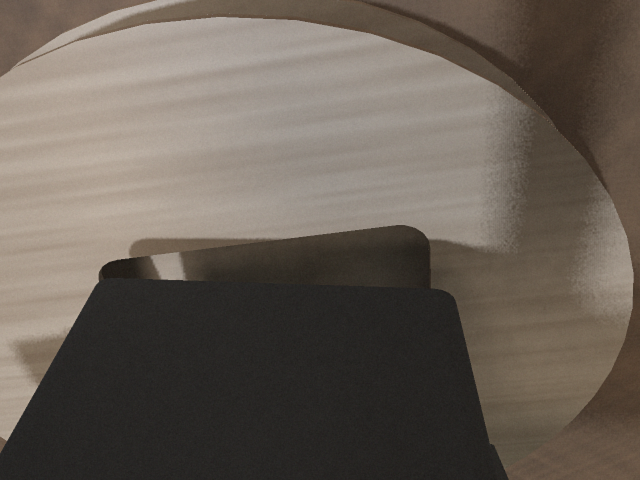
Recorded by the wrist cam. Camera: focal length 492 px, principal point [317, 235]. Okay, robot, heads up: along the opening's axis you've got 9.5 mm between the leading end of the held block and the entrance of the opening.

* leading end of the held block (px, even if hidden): [280, 387]
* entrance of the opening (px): [286, 353]
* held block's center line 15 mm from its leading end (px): [270, 473]
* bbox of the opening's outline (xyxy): [87, 220, 434, 440]
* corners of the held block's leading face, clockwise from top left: [99, 277], [451, 289], [409, 465], [165, 454]
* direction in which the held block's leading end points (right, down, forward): [0.05, -0.62, 0.78]
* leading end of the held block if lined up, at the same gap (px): [283, 396]
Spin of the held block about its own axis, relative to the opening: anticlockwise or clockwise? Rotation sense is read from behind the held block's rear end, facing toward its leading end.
clockwise
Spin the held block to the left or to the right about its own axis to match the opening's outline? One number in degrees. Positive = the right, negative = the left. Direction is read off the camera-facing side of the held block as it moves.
-9
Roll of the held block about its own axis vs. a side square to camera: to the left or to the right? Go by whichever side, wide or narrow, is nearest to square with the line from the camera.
left
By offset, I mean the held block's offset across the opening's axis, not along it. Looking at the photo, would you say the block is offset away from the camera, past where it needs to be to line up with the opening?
No
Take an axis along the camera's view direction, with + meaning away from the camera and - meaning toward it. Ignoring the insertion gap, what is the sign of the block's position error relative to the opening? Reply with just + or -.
-
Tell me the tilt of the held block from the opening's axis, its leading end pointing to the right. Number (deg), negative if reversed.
3
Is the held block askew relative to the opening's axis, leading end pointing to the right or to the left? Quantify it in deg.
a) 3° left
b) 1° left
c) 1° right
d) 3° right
d
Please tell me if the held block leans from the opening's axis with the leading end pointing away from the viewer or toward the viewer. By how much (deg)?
toward, 1°
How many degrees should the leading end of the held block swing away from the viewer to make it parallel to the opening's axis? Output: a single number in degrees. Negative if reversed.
1
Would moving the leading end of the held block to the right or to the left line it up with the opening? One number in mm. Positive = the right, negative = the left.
1
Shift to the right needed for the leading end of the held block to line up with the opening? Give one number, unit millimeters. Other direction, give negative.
1
